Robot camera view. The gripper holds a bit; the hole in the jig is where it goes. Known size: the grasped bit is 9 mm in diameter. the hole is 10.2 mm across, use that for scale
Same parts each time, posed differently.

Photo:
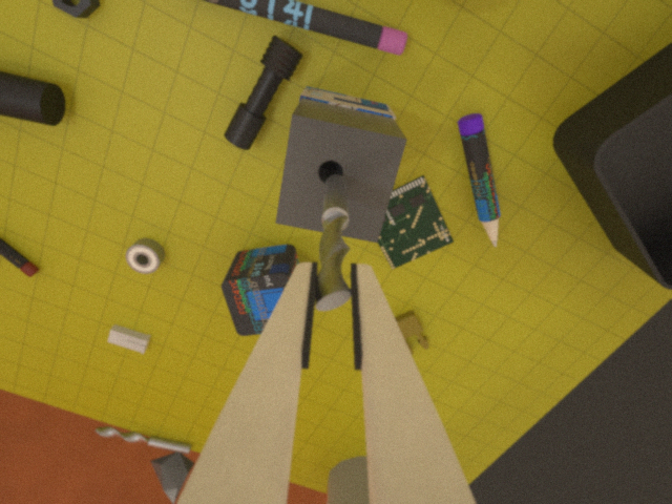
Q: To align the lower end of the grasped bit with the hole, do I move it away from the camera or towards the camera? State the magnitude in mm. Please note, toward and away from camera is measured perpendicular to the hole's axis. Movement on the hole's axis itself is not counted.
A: towards, 3.6 mm
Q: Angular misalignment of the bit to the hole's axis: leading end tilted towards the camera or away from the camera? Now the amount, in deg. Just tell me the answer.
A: 0 degrees
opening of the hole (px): (330, 173)

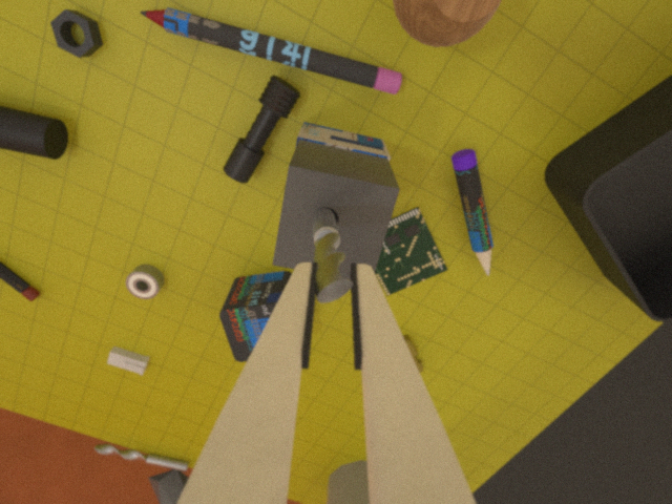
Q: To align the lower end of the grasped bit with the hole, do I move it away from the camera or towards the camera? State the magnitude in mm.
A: away, 1.2 mm
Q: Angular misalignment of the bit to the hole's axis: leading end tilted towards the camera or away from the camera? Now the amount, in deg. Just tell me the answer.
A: away, 12 degrees
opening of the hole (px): (326, 219)

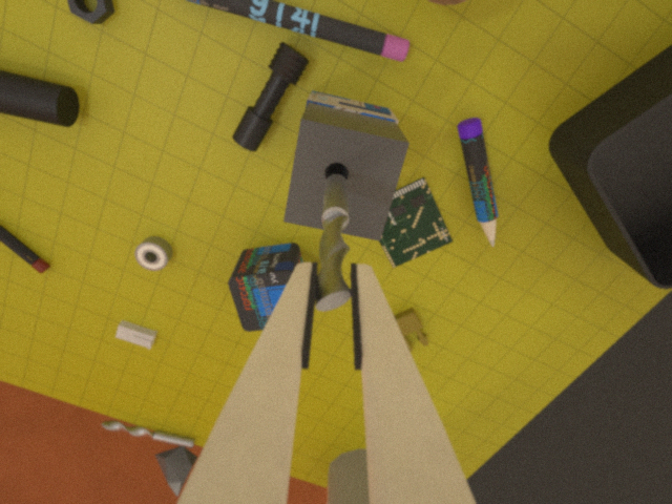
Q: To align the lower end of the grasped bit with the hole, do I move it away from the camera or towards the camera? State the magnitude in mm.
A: towards, 0.3 mm
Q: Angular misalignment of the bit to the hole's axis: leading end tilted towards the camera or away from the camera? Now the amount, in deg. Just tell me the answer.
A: 0 degrees
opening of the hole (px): (336, 174)

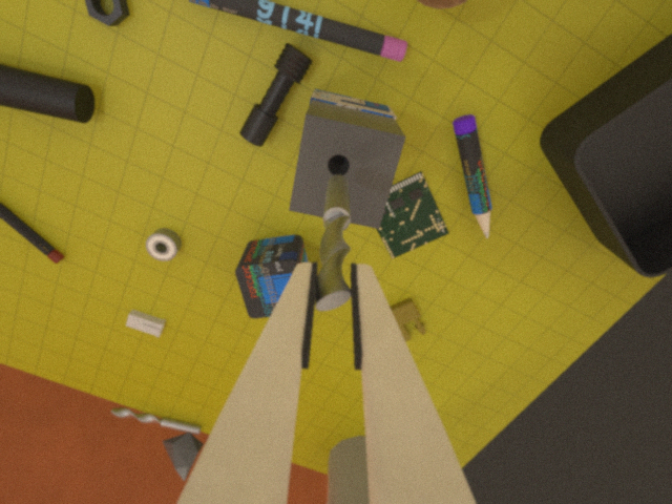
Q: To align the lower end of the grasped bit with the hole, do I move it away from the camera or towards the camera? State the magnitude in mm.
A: 0.0 mm
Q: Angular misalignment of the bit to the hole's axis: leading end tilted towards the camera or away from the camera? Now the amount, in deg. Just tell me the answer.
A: 0 degrees
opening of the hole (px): (338, 166)
